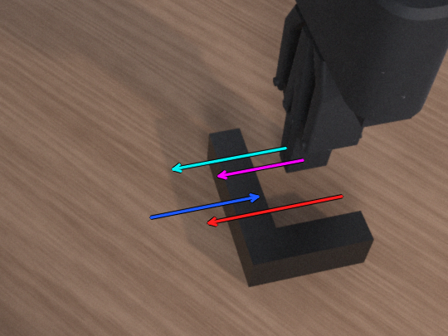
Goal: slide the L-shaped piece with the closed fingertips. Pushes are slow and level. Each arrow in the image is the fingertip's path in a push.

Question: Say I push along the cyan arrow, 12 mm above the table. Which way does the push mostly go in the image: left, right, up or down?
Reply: left

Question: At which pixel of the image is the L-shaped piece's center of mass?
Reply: (270, 218)

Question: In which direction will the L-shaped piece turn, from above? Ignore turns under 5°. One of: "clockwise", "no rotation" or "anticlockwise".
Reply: anticlockwise
